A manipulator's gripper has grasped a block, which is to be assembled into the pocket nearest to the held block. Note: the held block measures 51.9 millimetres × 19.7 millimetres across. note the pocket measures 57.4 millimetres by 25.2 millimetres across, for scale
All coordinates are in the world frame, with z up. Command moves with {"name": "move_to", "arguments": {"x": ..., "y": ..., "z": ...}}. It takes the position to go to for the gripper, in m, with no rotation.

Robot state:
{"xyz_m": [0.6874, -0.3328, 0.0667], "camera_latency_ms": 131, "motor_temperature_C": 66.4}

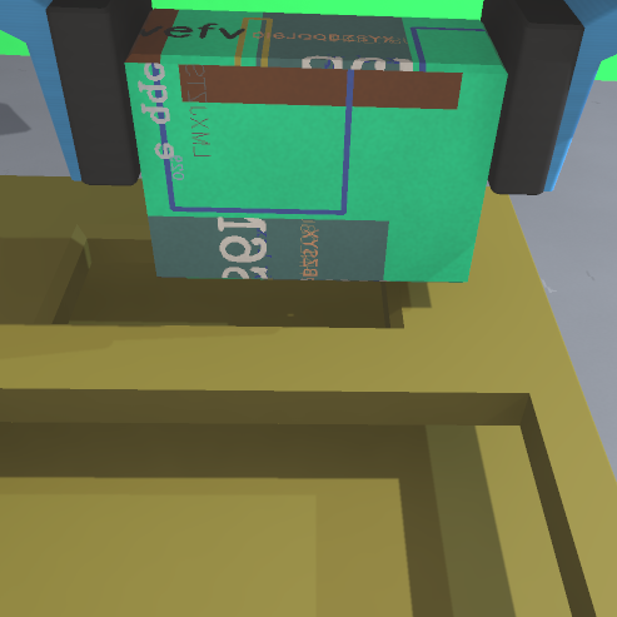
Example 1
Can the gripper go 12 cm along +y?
{"name": "move_to", "arguments": {"x": 0.6874, "y": -0.2128, "z": 0.0667}}
